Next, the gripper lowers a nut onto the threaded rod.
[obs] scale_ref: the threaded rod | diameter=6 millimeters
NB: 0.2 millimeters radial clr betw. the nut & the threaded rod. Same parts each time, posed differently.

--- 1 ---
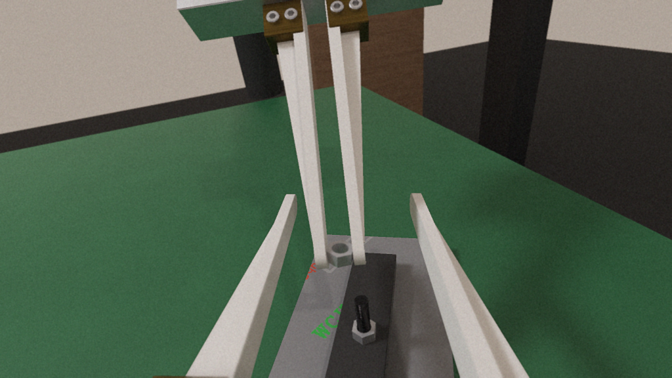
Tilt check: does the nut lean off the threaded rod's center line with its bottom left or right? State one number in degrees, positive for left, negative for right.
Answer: 6
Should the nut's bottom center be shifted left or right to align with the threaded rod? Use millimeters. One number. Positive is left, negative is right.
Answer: -6.3
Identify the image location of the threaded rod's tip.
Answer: (361, 300)
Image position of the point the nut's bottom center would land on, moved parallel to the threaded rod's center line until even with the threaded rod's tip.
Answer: (345, 301)

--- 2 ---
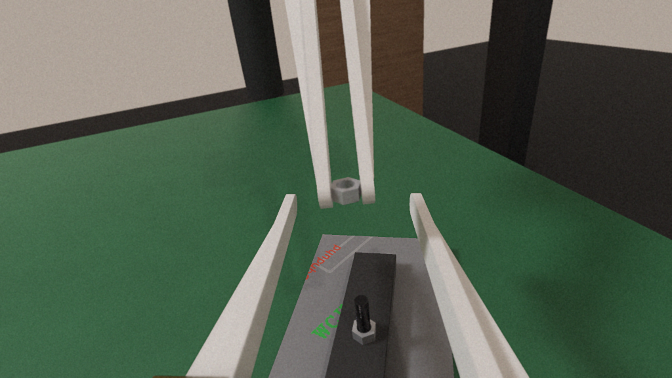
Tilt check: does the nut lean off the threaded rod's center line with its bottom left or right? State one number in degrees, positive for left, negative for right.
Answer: 1
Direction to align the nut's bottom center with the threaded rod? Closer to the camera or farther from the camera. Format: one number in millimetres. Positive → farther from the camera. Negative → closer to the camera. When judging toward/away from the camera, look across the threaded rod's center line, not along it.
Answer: 0.1
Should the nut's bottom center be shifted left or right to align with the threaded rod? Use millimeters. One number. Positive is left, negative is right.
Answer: -1.4
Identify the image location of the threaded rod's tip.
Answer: (361, 300)
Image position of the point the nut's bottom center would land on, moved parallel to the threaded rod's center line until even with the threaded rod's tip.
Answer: (357, 300)

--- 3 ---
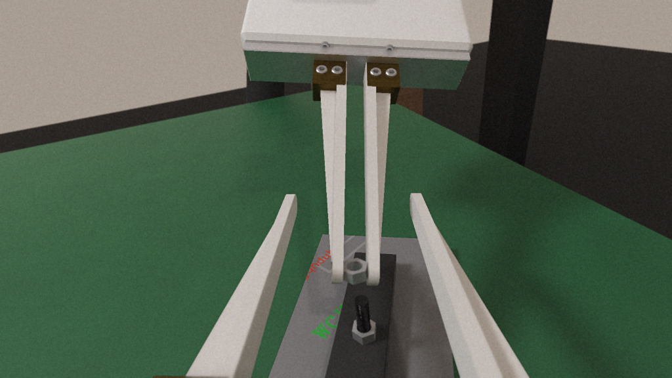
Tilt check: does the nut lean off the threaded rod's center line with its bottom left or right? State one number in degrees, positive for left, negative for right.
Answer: 0
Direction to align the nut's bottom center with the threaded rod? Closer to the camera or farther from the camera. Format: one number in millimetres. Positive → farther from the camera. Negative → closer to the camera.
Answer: -1.5
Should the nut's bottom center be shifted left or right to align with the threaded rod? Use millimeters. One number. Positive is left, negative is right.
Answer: -1.2
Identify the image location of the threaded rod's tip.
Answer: (361, 300)
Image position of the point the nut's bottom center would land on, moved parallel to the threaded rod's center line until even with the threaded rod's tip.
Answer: (358, 297)

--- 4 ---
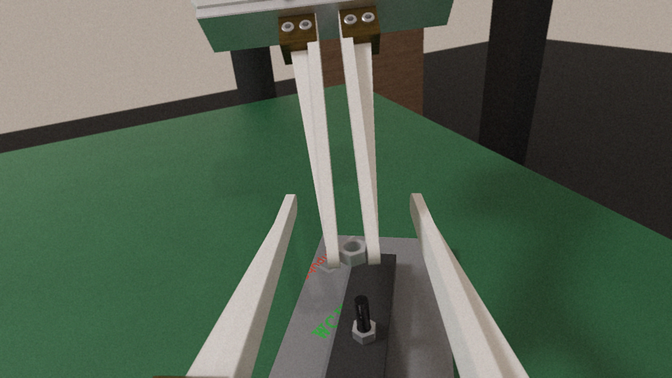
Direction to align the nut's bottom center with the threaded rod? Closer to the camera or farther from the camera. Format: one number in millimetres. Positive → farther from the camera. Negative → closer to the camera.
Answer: 4.2
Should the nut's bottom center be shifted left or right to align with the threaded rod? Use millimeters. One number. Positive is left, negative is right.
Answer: -1.2
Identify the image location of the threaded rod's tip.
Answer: (361, 300)
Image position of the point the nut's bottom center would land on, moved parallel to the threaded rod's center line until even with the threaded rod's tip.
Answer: (359, 308)
